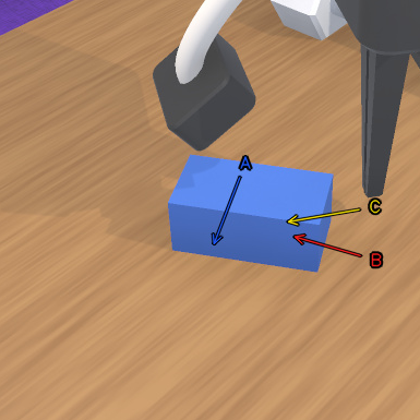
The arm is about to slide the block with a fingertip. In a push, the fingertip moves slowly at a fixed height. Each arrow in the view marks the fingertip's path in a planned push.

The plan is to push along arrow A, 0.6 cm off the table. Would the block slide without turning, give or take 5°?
No.
